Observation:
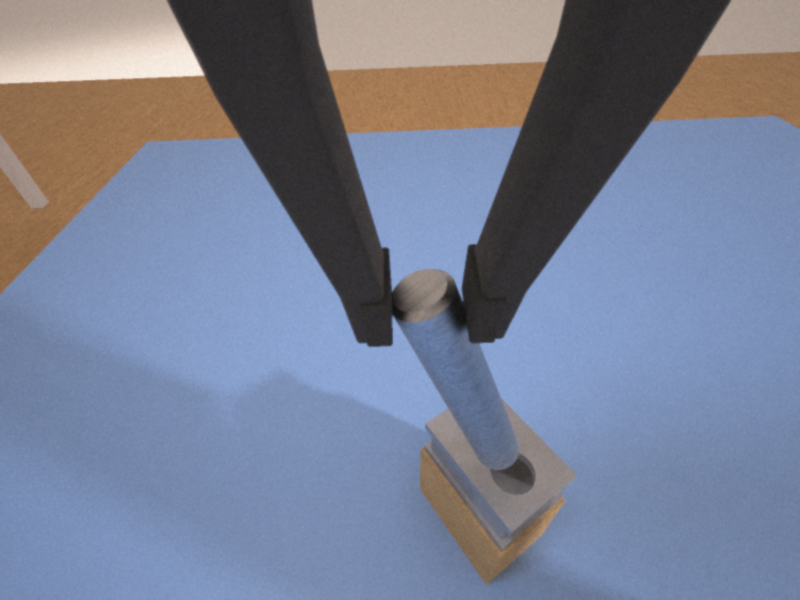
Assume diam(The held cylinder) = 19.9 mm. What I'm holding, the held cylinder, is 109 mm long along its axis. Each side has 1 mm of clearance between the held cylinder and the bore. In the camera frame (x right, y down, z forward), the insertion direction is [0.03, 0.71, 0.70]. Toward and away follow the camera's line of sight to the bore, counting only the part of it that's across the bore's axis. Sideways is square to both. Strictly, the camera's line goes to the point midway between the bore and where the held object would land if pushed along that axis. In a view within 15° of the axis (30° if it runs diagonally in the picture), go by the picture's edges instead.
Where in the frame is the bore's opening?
[512, 472]
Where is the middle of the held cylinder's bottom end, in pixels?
[498, 449]
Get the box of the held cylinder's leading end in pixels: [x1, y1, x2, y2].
[480, 432, 515, 467]
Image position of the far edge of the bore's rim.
[519, 453]
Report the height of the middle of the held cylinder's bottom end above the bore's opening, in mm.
24.3 mm
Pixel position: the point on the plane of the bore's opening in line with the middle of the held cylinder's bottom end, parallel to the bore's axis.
[491, 471]
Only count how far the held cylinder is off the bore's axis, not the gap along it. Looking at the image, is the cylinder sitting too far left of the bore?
Yes
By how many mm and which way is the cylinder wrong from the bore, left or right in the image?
9.6 mm left
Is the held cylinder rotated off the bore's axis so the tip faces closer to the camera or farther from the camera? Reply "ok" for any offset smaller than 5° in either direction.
farther
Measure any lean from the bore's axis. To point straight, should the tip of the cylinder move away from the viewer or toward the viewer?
toward
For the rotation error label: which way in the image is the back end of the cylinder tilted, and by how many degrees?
Left, 17°
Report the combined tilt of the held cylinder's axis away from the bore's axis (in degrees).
20°
